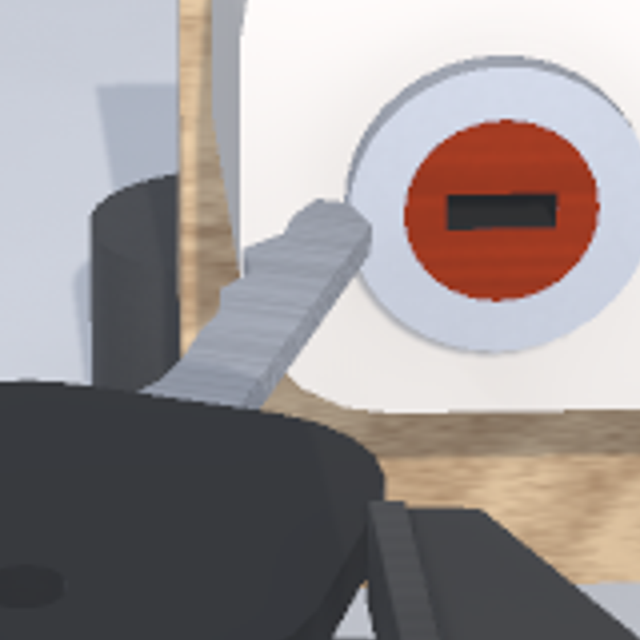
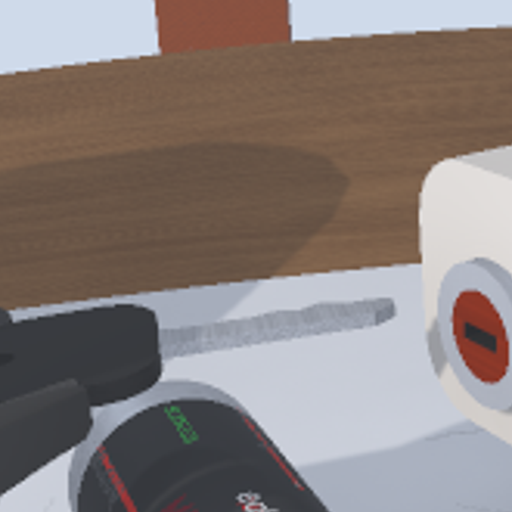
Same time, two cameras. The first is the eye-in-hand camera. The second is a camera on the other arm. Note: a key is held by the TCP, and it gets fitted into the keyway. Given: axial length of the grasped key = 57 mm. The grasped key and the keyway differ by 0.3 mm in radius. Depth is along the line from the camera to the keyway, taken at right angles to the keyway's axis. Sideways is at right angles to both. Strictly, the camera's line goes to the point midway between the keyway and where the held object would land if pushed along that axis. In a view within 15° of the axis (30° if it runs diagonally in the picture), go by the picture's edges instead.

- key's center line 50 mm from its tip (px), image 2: (17, 367)
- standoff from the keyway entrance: 5.7 mm
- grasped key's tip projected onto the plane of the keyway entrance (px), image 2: (429, 296)
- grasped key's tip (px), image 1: (332, 215)
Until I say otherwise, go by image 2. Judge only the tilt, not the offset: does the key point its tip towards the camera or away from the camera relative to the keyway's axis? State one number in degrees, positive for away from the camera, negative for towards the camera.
-19
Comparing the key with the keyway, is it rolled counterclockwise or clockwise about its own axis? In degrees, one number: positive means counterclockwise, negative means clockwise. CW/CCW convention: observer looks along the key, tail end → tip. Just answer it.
0
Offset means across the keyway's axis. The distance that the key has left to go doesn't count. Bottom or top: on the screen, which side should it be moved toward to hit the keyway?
bottom
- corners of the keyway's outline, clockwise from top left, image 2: (463, 319), (496, 336), (496, 354), (464, 337)
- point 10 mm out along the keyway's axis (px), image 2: (414, 357)
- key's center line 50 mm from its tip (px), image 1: (40, 593)
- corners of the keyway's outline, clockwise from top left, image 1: (446, 194), (557, 192), (556, 228), (445, 230)
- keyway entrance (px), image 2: (480, 336)
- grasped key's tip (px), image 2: (393, 306)
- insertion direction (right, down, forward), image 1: [-0.01, -0.31, 0.95]
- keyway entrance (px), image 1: (501, 211)
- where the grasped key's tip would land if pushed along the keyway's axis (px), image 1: (323, 183)
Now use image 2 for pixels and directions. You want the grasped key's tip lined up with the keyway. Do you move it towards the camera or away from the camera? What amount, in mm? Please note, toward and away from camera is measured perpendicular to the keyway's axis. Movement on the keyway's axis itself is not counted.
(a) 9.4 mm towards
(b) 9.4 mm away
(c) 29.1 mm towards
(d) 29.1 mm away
a
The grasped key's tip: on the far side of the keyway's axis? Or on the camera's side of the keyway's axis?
far side
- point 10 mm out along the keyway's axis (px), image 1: (527, 270)
